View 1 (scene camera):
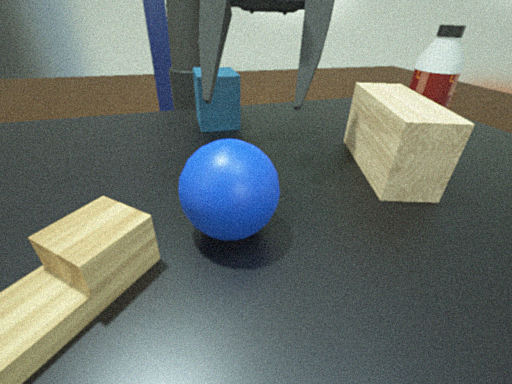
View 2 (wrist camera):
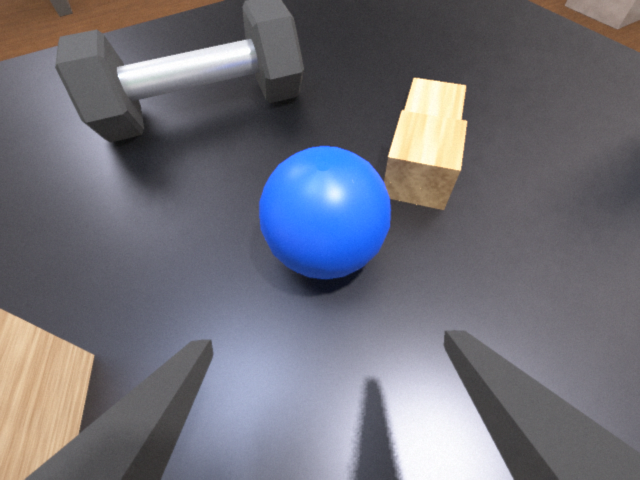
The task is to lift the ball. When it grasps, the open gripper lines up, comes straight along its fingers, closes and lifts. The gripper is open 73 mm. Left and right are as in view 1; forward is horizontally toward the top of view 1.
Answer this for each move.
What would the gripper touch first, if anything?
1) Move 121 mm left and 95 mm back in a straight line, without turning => Nothing
